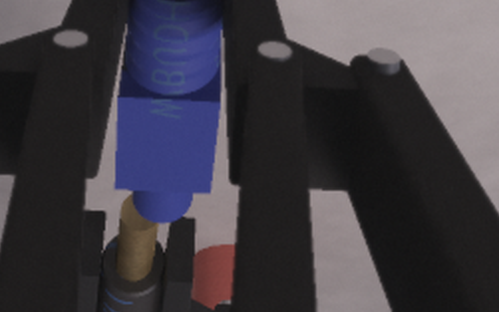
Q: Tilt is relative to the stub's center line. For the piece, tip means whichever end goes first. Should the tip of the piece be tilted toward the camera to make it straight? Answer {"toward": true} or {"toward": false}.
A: {"toward": false}
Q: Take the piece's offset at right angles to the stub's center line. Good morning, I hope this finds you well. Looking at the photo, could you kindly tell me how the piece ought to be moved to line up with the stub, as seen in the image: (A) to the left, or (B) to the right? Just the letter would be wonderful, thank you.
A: A
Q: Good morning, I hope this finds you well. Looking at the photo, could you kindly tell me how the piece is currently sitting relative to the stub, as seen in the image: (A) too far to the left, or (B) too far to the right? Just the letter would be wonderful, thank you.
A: B
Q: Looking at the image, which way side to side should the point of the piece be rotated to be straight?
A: Left
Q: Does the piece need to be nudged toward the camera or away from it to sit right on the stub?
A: Away from it
